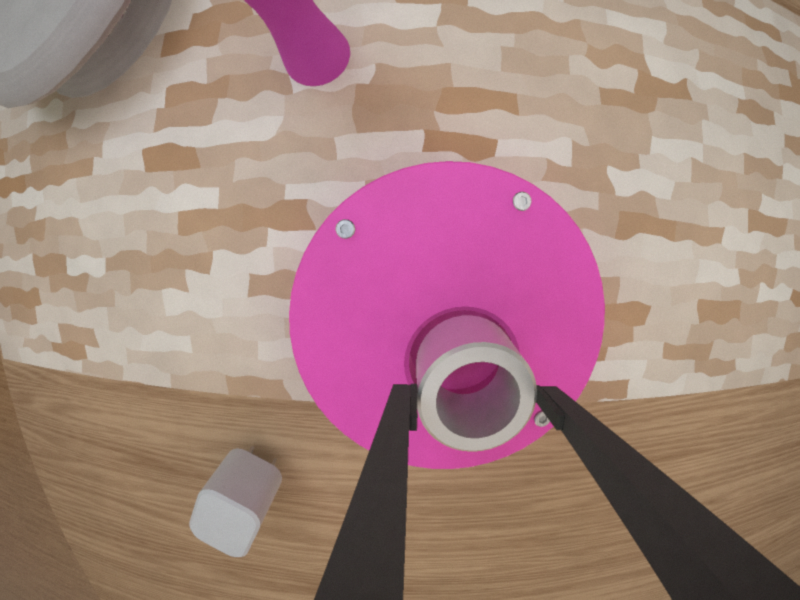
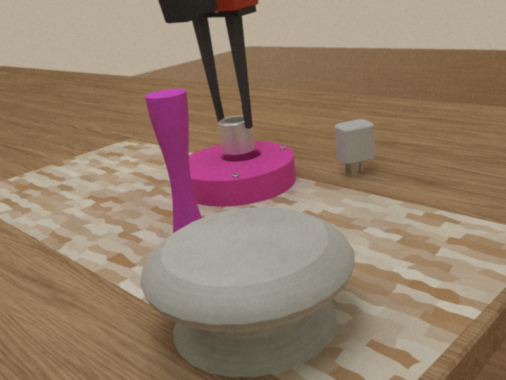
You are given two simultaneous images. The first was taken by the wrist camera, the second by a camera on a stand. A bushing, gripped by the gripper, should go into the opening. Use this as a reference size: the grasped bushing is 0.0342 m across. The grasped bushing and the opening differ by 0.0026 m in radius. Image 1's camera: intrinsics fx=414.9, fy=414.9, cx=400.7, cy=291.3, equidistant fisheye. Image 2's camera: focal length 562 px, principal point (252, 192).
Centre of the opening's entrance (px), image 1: (462, 363)
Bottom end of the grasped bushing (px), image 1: (465, 363)
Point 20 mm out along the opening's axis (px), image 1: (469, 385)
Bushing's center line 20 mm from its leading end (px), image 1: (473, 385)
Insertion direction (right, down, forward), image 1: [0.03, -0.18, 0.98]
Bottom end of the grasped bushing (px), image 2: (238, 149)
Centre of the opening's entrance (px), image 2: (241, 154)
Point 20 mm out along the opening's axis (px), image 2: (239, 136)
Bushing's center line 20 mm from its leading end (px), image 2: (236, 130)
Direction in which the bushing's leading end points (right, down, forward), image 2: [0.11, 0.92, 0.37]
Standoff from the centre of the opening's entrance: 7 mm
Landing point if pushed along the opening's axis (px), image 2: (239, 155)
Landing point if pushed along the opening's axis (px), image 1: (463, 356)
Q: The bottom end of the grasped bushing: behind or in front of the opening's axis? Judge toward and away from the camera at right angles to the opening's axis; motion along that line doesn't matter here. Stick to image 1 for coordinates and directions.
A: In front
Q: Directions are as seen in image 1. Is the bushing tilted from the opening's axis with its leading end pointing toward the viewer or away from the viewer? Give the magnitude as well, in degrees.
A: 0 degrees
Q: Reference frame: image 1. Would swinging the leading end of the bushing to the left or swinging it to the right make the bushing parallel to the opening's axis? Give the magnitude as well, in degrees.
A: 0 degrees
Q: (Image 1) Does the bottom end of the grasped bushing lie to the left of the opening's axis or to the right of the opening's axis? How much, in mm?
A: 1 mm right
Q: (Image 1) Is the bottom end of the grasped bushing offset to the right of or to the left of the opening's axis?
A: Right
